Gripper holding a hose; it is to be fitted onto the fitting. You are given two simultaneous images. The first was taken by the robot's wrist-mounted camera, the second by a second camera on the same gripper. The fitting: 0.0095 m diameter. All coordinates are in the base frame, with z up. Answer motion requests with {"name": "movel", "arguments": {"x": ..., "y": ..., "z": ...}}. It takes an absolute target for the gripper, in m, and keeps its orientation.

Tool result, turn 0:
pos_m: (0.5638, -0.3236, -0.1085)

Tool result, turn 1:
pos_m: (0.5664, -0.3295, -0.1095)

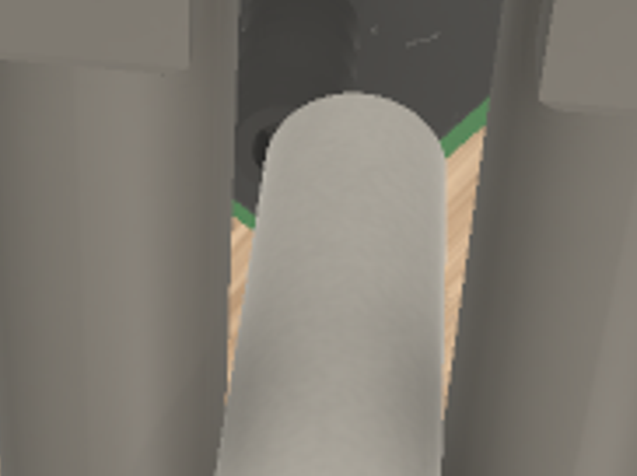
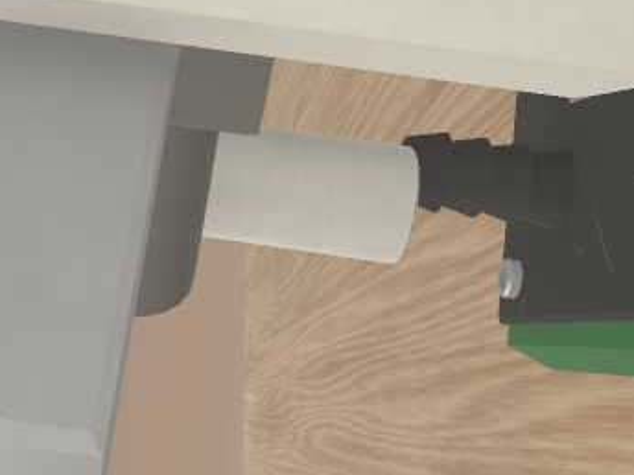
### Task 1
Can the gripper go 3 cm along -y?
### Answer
{"name": "movel", "arguments": {"x": 0.5664, "y": -0.3595, "z": -0.1095}}
